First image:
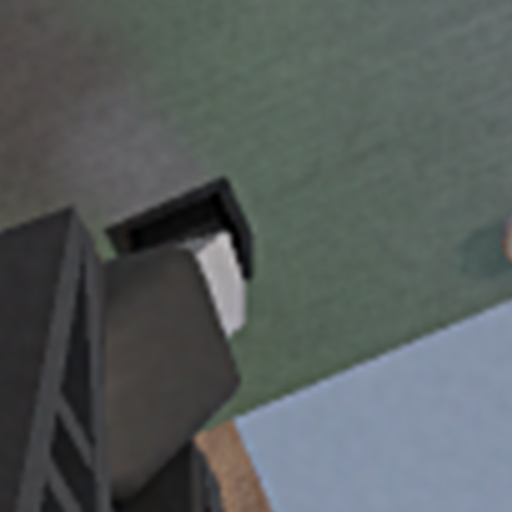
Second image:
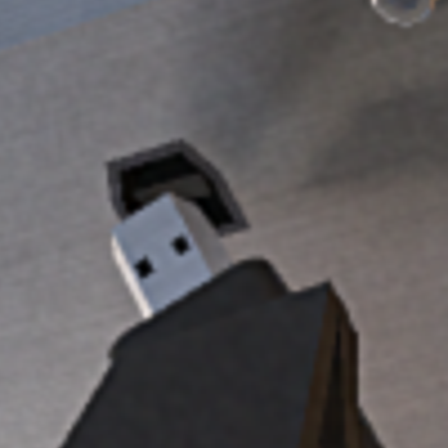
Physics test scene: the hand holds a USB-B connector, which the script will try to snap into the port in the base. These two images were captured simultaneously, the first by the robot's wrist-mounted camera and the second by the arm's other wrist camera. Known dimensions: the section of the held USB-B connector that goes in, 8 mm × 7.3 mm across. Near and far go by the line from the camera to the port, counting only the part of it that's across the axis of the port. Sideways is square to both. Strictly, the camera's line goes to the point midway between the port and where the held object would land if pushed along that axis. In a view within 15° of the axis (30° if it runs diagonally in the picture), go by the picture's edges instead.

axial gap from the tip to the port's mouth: 0.0053 m
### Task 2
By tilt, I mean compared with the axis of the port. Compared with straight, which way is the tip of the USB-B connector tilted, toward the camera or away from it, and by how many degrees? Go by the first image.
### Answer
Away from the camera, 20.5°
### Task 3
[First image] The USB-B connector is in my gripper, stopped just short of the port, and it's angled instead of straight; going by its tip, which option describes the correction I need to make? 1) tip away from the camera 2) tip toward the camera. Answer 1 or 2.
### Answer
2
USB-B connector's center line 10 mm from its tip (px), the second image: [200, 316]
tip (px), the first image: [198, 285]
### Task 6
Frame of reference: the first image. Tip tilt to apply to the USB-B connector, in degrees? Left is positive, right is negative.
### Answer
+26.9°
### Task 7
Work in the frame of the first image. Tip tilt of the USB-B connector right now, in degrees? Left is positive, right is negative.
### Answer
-26.9°
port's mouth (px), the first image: [188, 250]
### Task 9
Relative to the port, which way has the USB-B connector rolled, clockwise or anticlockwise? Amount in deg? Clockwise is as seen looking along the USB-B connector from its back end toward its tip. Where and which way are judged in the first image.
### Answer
0.0°
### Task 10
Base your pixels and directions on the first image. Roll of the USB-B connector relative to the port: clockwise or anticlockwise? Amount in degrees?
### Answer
0.0°
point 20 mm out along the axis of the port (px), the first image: [227, 392]
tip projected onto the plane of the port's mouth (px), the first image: [188, 250]
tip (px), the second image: [157, 233]
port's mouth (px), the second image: [170, 198]
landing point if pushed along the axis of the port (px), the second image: [170, 197]
